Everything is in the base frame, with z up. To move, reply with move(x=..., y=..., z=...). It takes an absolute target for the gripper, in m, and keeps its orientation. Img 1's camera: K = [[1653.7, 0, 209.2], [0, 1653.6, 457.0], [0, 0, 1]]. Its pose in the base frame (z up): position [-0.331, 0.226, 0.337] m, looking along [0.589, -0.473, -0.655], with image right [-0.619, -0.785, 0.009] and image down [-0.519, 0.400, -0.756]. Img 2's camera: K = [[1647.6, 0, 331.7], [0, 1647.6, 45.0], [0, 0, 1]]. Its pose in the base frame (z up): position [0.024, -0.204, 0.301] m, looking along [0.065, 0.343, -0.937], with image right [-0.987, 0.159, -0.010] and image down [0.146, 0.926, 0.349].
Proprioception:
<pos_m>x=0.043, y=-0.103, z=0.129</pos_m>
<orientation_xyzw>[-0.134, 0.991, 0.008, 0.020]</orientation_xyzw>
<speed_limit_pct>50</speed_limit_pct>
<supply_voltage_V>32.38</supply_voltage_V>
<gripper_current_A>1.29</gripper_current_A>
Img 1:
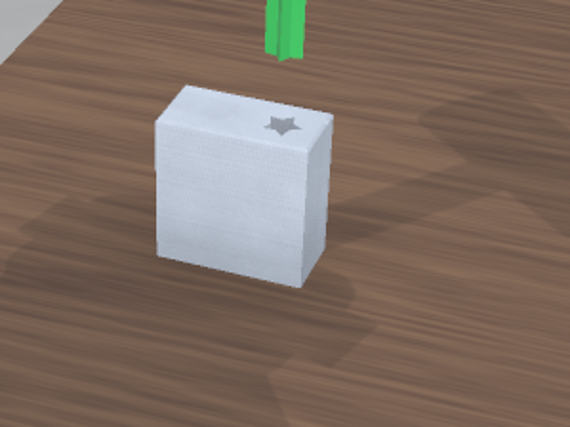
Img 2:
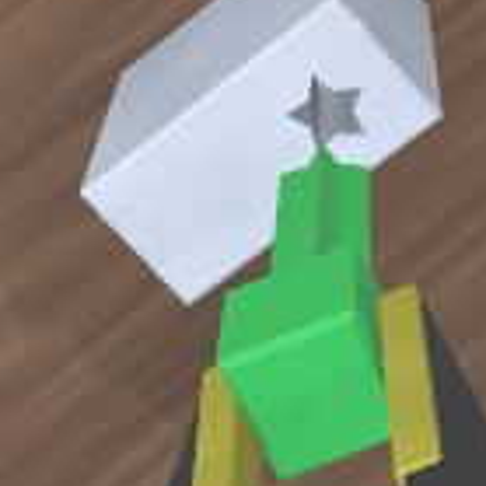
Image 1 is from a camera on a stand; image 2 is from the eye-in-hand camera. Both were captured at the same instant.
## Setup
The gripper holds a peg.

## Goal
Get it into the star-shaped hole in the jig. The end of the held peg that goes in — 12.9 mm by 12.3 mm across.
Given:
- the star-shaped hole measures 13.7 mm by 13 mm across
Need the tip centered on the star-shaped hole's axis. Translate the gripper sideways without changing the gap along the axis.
move(x=0.043, y=-0.103, z=0.129)
